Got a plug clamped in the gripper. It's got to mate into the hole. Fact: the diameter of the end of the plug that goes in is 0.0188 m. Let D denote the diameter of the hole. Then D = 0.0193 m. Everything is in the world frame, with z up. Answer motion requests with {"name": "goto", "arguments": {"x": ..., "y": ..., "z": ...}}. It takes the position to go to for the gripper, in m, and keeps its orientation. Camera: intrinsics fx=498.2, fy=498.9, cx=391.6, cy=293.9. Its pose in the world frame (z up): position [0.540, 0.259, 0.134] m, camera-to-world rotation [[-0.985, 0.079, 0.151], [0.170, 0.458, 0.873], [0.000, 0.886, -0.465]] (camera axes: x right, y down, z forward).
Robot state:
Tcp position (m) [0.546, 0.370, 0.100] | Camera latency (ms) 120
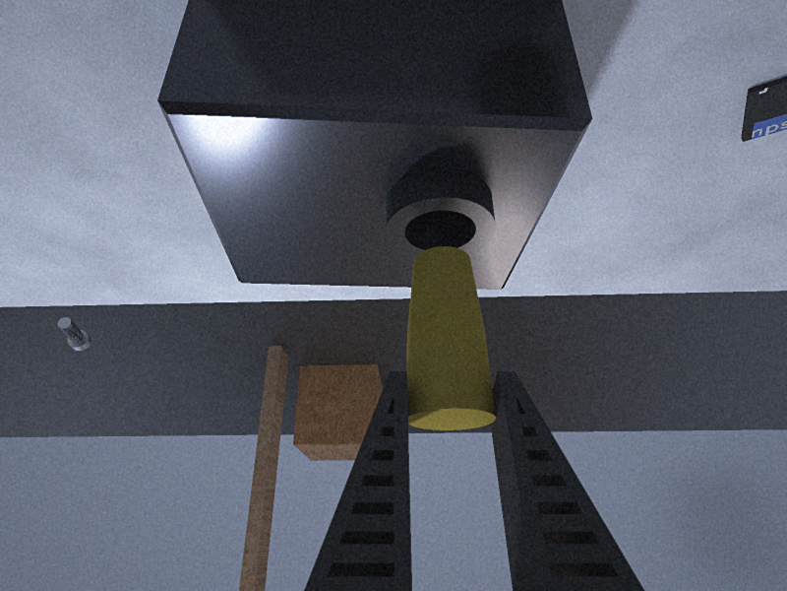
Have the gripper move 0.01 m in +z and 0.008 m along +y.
{"name": "goto", "arguments": {"x": 0.546, "y": 0.378, "z": 0.110}}

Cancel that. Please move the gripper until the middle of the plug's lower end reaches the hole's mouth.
{"name": "goto", "arguments": {"x": 0.546, "y": 0.370, "z": 0.090}}

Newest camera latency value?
120 ms
